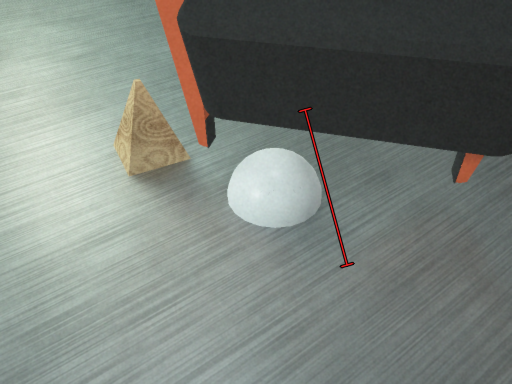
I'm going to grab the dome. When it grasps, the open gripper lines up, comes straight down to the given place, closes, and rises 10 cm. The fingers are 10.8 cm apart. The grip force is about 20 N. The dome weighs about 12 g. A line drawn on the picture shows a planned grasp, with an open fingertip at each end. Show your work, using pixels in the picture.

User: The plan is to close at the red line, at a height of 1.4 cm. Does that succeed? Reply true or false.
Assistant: Open fingertips: (305, 109) and (347, 265)
Way in: clear.
The fingers overlap it by 0.1 cm from their tips.
They meet a corner or a slope.
That's too steep for friction to hold.
Answer: false
